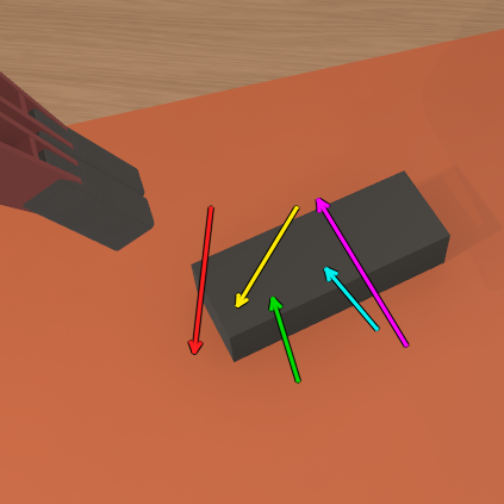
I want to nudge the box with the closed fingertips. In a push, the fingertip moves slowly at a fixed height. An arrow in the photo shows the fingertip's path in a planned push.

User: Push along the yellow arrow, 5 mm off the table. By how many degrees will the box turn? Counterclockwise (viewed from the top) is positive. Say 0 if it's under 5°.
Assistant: 22
